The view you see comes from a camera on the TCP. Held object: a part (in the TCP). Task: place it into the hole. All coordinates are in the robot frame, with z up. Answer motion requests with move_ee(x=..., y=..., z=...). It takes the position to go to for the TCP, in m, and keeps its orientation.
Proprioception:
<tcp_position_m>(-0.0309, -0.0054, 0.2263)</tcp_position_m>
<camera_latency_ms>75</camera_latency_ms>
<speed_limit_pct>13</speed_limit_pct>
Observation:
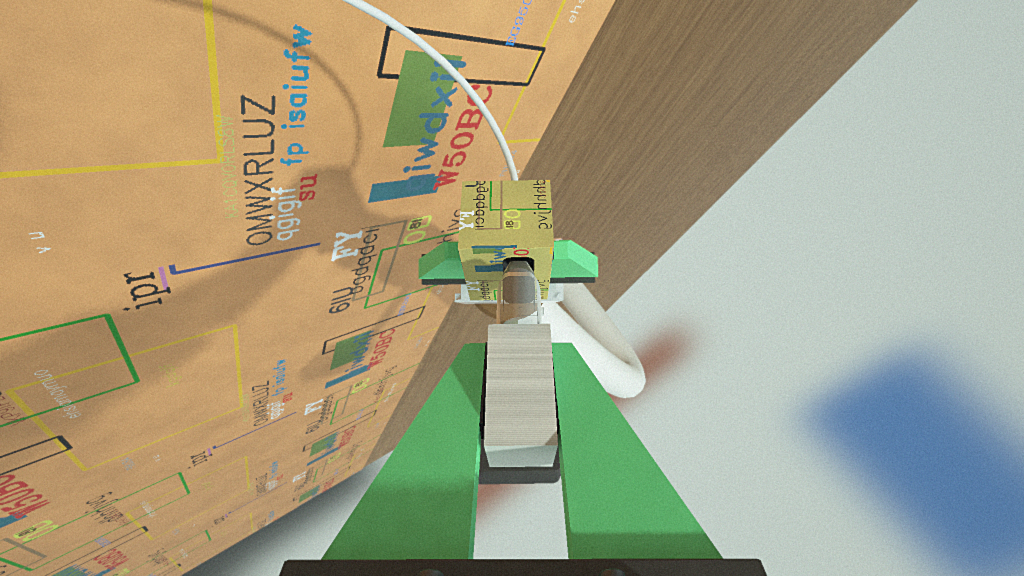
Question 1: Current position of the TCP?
(-0.0309, -0.0054, 0.2263)
